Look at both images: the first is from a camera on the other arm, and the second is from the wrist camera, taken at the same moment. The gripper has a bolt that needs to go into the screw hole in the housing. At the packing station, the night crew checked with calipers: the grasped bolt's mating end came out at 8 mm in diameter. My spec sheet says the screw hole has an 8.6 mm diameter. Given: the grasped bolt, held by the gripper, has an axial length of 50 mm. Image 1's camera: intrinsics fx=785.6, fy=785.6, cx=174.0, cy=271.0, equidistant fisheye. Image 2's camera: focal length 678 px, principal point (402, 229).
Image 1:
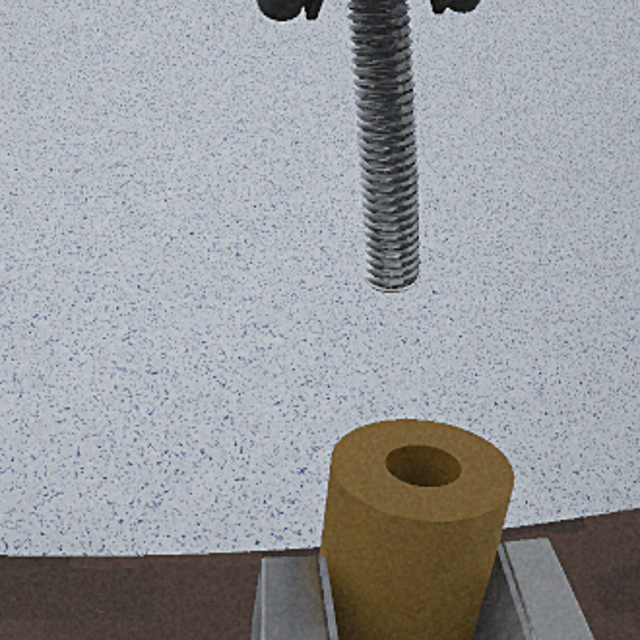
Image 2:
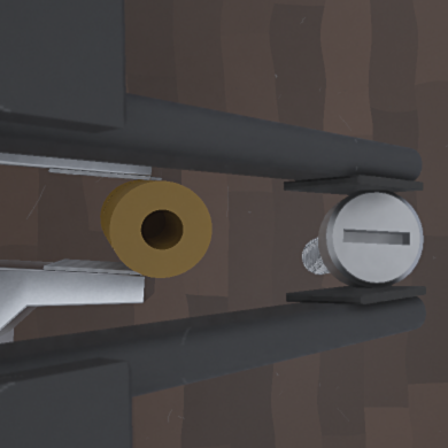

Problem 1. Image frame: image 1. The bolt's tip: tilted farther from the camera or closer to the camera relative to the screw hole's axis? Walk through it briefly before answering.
If it were straight, the bolt would be seen about 71° from end-on
It's seen about 59° from end-on
Its rear end leans 71 - 59 = 12° closer to the camera, so its tip points farther from the camera
So: farther
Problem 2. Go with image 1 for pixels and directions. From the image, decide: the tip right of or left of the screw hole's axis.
left
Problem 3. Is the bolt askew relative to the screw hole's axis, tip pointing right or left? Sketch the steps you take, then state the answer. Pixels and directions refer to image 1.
Tip at (392, 279)
30 mm back along its center line: (383, 74)
If it were straight, that would be at (407, 66)
The difference has a component of 21.6 px left
At about 7.65 px/mm, that's 21.6 / 7.65 = 2.8 mm
Its rear end leans asin(2.8 / 30) = 5° that way, so its tip points right
So: right
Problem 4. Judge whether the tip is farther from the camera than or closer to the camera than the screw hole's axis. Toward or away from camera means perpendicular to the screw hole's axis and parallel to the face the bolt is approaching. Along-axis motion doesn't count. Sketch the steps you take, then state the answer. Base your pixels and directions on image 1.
Tip at (392, 279), screw hole at (423, 465)
Gap along the axis ≈ 10.2 mm
Pushed straight in, it lands at (385, 345)
Its miss has a component of 112.6 px farther from the camera
Scale that way ≈ 3.58 px/mm
Offset = 112.6 / 3.58 = 31.5 mm
So: farther
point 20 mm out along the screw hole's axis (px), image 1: (448, 295)
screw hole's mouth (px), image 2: (162, 229)
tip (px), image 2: (319, 256)
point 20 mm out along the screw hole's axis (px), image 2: (175, 237)
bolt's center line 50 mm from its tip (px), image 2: (376, 237)
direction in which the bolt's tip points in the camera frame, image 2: [-0.29, 0.10, 0.95]
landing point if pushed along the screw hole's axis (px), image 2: (304, 252)
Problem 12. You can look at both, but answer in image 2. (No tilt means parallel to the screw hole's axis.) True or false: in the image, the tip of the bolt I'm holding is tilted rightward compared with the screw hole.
True
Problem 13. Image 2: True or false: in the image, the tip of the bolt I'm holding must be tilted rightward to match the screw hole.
False
